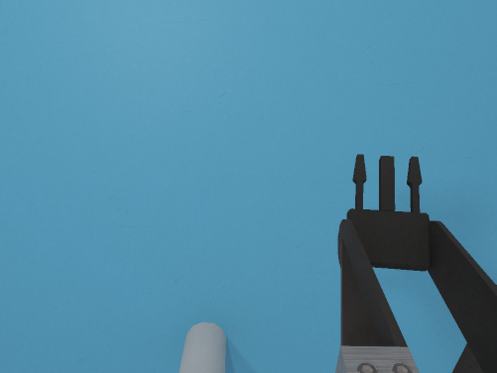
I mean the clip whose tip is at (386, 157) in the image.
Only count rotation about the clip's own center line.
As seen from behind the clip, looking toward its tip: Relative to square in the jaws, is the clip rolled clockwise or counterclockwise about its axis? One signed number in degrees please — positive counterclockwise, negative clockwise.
+6

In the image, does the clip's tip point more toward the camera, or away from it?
Away
